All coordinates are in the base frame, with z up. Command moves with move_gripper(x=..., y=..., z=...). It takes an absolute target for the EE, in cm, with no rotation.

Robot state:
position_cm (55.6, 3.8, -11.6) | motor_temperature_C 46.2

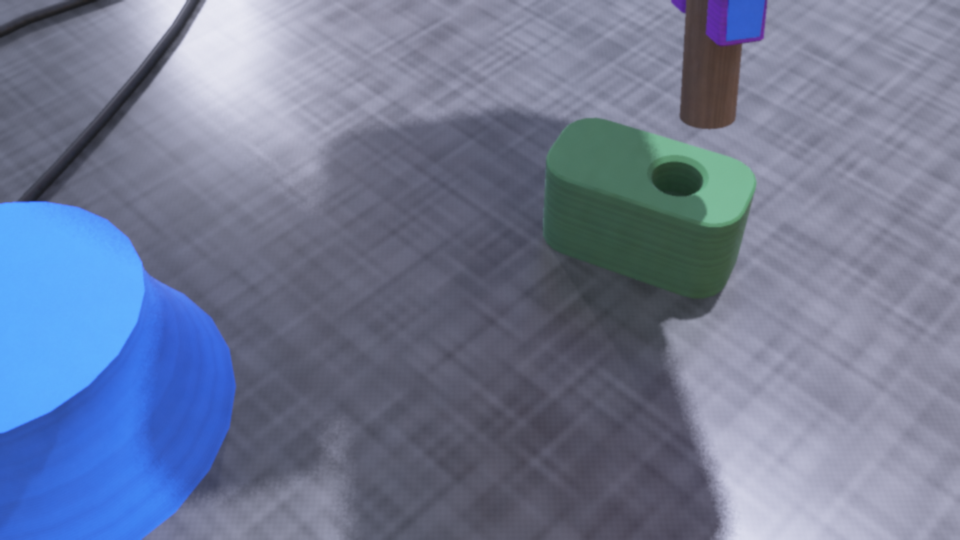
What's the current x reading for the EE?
55.6
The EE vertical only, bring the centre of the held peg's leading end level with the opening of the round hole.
move_gripper(x=55.6, y=3.8, z=-14.0)
